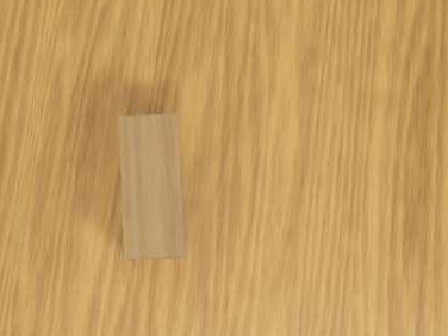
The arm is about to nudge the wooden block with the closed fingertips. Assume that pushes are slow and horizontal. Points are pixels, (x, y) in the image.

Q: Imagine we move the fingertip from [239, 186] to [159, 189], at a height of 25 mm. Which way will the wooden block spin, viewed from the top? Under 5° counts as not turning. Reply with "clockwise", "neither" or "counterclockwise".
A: neither
